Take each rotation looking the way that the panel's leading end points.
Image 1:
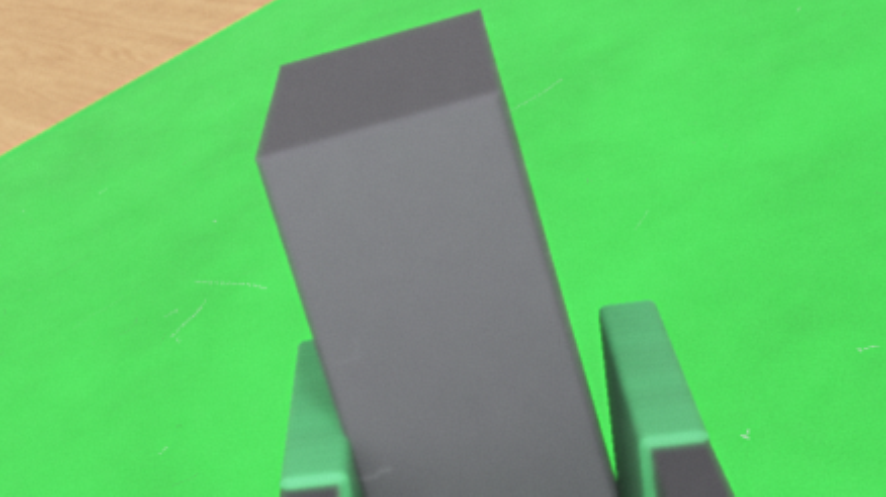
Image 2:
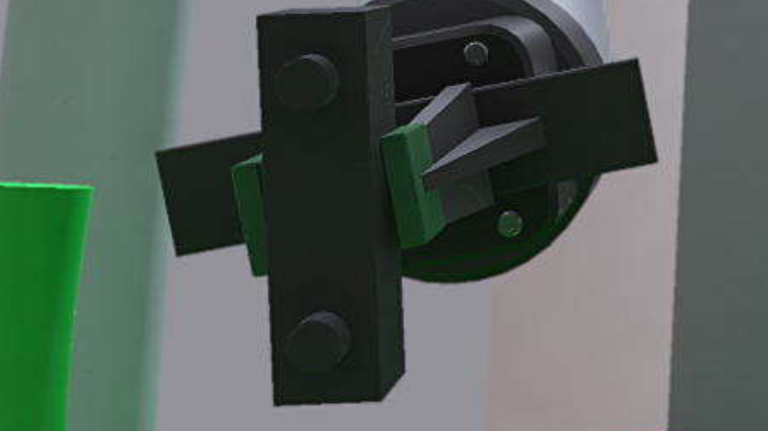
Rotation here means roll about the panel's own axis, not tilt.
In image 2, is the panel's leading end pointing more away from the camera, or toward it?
toward
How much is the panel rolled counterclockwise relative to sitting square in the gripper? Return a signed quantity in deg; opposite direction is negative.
8.9
